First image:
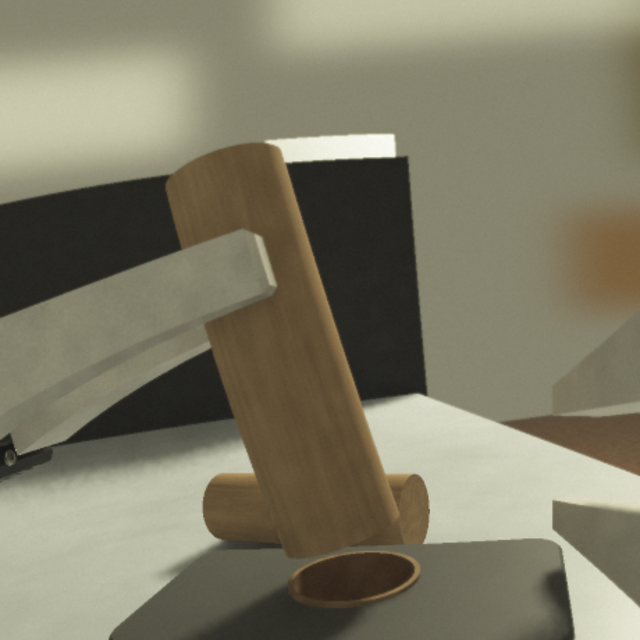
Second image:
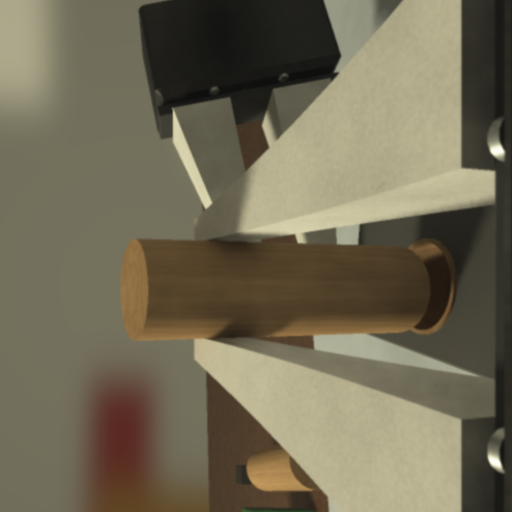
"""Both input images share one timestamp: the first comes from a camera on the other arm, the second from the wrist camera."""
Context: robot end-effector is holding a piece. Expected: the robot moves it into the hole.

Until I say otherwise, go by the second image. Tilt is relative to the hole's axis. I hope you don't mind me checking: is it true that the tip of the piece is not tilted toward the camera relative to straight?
Yes
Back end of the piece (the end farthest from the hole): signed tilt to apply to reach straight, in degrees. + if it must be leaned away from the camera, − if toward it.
13°
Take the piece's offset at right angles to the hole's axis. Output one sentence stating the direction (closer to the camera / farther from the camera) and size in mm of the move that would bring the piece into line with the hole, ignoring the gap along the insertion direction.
Move it 1.6 mm farther from the camera.
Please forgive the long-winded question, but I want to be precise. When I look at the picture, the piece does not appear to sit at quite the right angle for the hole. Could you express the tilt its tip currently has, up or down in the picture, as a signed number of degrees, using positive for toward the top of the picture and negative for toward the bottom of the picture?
+2°
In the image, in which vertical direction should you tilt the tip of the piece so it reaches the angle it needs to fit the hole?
Down
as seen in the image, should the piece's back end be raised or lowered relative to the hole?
it should be raised.
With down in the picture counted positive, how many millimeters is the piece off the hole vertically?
1.4 mm
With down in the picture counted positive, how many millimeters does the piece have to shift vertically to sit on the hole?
-1.4 mm
